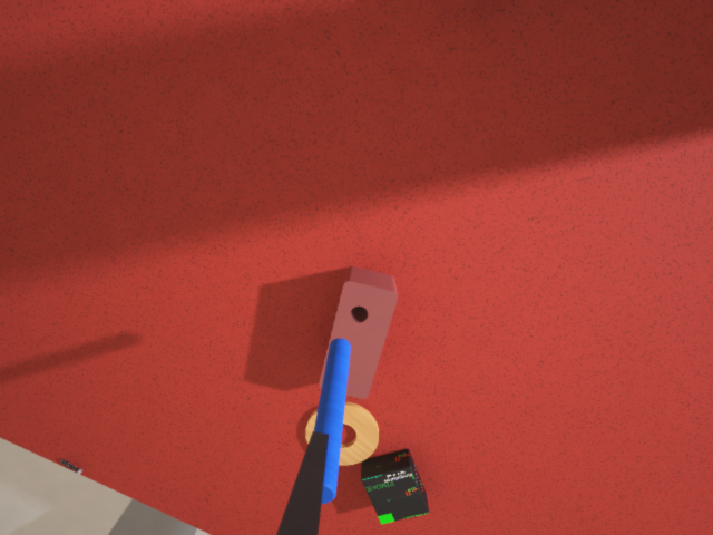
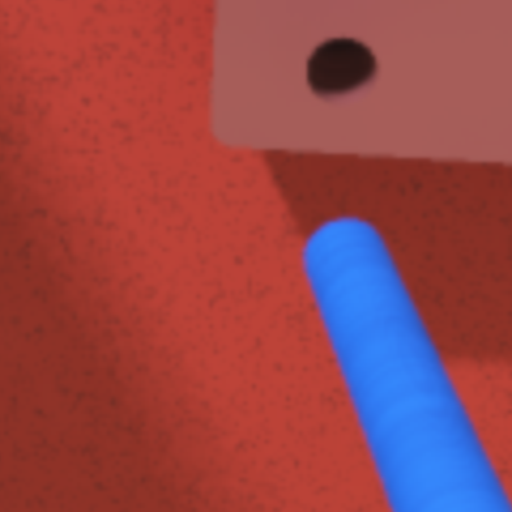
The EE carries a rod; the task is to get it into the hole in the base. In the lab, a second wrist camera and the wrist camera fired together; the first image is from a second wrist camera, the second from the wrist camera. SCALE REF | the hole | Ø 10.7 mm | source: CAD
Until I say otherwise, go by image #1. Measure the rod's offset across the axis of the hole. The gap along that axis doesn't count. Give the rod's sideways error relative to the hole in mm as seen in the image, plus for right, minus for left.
-7.9 mm
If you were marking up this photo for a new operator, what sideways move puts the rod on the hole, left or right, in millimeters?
Right, 7.9 mm
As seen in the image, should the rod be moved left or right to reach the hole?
Right
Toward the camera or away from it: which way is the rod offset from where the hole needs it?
Toward
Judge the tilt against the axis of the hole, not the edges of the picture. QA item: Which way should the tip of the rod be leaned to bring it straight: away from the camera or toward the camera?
The tip should be leaned 8° away from the camera.
